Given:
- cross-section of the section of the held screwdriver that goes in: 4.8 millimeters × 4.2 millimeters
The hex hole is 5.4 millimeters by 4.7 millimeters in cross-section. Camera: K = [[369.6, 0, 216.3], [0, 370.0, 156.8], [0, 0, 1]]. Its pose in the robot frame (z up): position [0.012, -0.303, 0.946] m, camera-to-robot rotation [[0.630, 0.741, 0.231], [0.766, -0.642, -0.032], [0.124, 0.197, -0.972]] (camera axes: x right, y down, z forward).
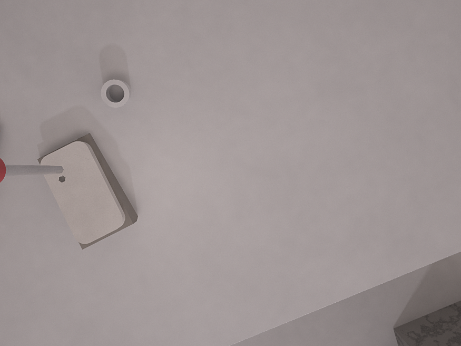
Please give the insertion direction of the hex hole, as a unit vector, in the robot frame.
[0.24, -0.06, -0.97]
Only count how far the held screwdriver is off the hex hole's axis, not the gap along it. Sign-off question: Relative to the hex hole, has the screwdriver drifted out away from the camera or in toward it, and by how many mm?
In toward the camera, 23.8 mm
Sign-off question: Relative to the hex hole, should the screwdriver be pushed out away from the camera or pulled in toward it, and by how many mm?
Out away from the camera, 23.8 mm
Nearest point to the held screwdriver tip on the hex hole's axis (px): [19, 182]
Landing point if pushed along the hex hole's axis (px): [93, 168]
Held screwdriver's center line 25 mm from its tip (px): [40, 169]
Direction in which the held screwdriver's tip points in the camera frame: [-0.03, 0.03, 1.00]
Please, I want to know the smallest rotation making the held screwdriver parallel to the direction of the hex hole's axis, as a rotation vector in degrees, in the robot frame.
[1, 0, 0]
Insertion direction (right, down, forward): [-0.02, 0.02, 1.00]
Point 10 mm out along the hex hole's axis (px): [56, 179]
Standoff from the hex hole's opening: 61.2 mm
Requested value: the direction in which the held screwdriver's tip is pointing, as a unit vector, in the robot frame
[0.23, -0.08, -0.97]
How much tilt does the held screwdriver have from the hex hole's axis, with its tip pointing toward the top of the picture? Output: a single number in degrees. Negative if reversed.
0
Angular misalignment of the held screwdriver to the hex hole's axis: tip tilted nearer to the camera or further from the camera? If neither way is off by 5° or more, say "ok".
ok
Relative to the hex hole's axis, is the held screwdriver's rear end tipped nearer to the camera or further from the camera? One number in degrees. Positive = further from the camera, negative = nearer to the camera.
-1
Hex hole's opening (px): [61, 178]
